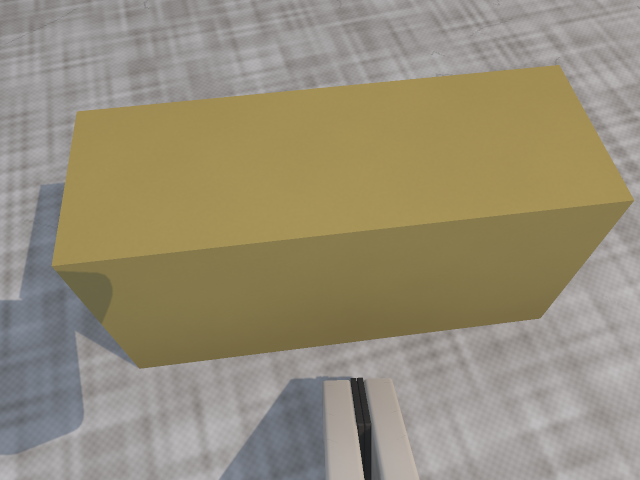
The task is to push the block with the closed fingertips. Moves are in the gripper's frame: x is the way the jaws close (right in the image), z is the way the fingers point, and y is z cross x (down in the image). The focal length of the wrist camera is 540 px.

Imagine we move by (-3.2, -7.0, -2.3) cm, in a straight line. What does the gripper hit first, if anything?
The block

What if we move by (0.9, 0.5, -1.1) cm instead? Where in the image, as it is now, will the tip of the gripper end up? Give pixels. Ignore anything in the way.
(397, 446)
